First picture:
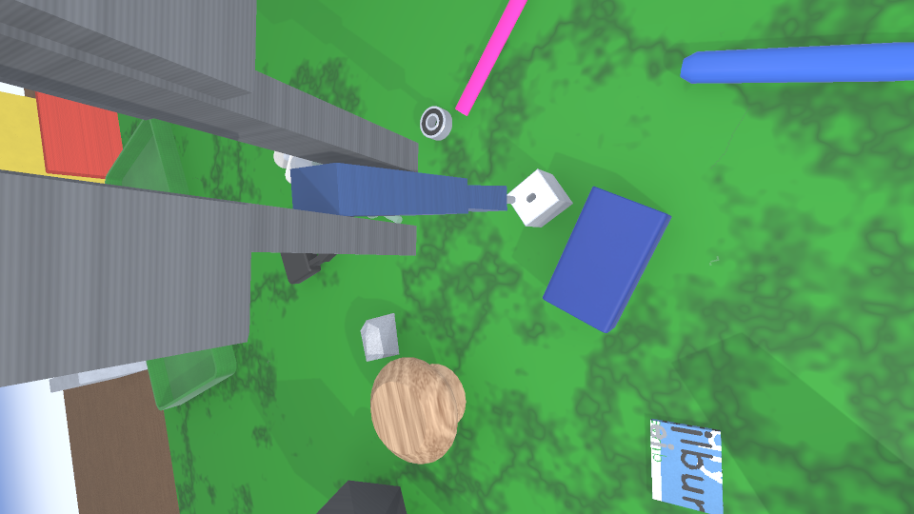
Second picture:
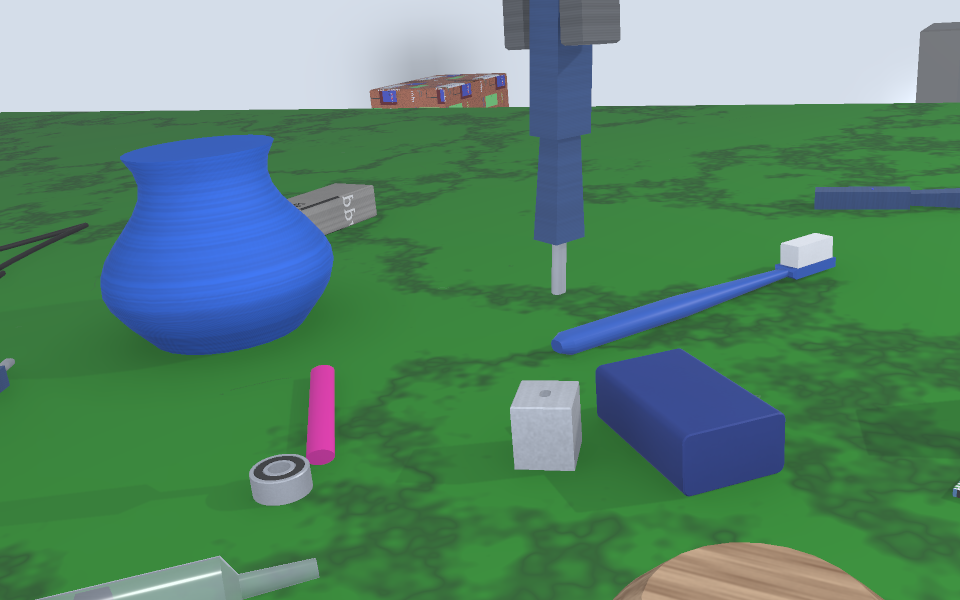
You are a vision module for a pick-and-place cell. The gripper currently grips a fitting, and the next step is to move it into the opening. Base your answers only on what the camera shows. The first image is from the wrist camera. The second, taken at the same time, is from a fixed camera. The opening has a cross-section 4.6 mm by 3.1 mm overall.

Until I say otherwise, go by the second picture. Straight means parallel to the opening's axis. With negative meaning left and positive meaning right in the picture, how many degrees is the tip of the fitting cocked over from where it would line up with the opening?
-4°
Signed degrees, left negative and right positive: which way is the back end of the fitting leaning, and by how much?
+4°
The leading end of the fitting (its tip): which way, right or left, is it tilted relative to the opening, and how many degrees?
Left, 4°
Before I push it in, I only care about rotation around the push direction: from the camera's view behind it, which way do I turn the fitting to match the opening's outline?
Counterclockwise
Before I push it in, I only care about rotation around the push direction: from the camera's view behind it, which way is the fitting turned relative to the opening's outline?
Clockwise
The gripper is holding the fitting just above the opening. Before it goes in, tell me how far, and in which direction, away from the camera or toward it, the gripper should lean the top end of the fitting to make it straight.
2 degrees, away from the camera
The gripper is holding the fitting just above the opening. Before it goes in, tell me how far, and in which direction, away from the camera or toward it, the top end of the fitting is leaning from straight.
2 degrees, toward the camera
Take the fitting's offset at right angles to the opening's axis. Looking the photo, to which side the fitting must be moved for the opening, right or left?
Left
